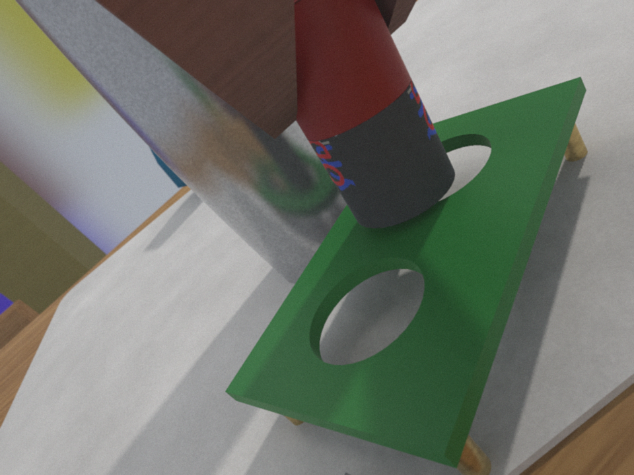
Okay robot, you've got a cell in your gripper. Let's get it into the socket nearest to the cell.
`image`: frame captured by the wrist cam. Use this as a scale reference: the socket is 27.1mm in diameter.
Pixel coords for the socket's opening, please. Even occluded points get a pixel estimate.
(437, 170)

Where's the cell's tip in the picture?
(403, 194)

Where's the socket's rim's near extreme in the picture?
(455, 192)

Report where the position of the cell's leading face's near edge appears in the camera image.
(416, 217)

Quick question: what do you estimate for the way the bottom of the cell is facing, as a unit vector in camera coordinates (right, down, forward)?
[0.50, 0.76, 0.42]

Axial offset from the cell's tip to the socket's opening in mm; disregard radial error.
1 mm

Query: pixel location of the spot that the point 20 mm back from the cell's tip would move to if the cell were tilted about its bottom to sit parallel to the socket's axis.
(359, 130)

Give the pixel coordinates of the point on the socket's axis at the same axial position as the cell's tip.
(435, 165)

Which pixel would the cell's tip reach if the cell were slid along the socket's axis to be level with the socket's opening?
(406, 198)

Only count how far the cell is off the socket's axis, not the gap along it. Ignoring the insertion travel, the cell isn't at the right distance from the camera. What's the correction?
Move it farther from the camera.

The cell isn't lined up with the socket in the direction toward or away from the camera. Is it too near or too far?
Too near

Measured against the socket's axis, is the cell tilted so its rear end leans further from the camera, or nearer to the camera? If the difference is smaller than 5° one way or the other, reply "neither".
neither

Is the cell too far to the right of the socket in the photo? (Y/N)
N

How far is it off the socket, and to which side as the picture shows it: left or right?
10 mm to the left

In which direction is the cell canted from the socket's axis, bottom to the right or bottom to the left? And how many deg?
6° left
